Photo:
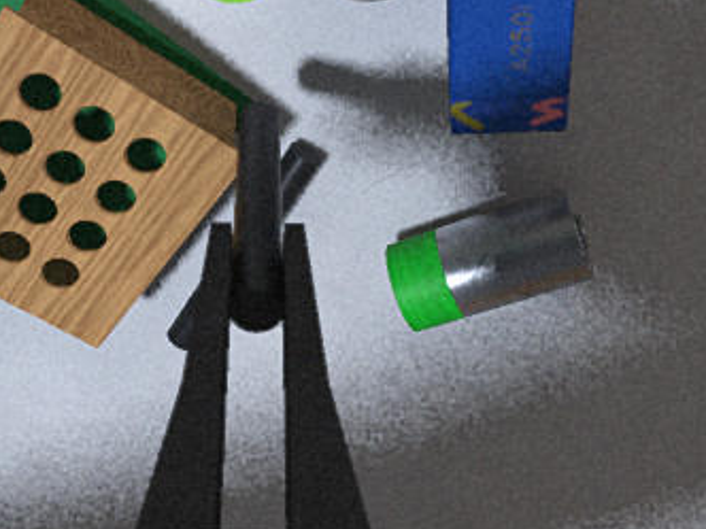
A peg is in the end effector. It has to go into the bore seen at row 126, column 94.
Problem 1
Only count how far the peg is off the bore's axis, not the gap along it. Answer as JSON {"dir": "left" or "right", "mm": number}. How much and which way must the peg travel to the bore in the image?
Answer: {"dir": "left", "mm": 39.7}
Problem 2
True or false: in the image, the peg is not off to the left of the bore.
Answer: True
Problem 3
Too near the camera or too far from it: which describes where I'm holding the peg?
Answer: Too near the camera.
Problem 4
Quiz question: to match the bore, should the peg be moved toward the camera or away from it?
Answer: Away from it
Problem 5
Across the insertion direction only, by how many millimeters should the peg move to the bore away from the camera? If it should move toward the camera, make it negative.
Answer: +10.1 mm
